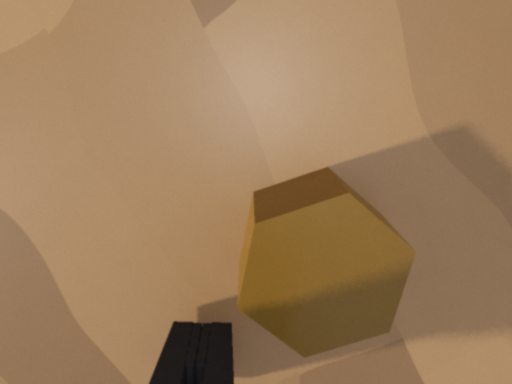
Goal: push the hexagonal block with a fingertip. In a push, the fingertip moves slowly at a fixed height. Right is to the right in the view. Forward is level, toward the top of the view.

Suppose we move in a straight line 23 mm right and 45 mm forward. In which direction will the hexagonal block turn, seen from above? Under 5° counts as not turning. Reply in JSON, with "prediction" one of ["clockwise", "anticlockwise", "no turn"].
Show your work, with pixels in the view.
The push goes from [202, 358] to [289, 203].
In the view, it goes mostly up.
The center of mass is at [316, 257]. Projected to the push's height, it's at [312, 245].
The push's line passes left of the center of mass.
Pushing up, left of the center of mass, turns it clockwise.
Answer: {"prediction": "clockwise"}

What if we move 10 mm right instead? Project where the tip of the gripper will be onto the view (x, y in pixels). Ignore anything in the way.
[238, 358]
